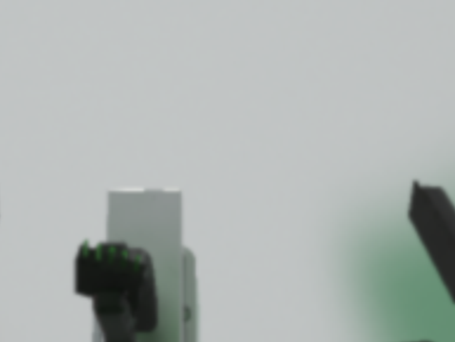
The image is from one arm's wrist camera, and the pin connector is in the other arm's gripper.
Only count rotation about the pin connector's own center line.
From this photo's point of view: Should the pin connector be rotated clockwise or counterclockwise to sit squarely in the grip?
counterclockwise
